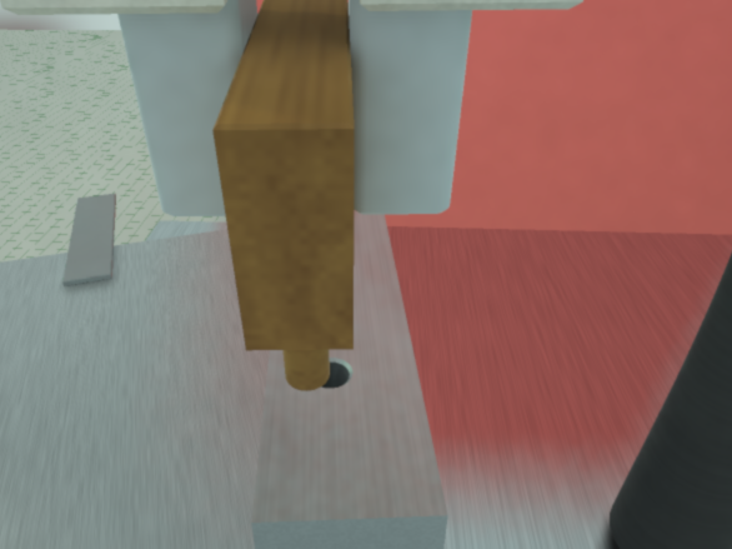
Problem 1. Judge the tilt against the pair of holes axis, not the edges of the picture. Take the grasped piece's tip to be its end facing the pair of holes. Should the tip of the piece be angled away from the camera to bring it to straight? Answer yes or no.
no
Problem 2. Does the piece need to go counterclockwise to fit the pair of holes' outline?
Yes
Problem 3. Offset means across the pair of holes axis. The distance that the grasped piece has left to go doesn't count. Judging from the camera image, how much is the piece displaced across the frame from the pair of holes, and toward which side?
3 mm toward the left
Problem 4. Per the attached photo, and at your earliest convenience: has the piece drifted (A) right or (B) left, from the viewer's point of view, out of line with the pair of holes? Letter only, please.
B
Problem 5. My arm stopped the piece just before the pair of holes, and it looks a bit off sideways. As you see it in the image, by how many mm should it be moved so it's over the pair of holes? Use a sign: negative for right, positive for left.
-3 mm
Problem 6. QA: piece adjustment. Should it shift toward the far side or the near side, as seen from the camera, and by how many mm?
Far side, 20 mm
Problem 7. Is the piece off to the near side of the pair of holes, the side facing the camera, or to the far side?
near
